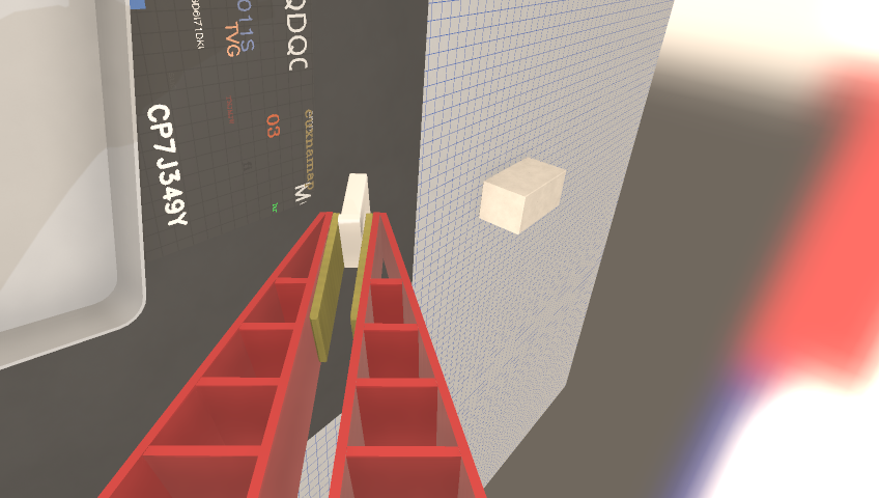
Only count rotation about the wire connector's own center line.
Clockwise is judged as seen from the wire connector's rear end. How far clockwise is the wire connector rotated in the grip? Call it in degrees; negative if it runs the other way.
0
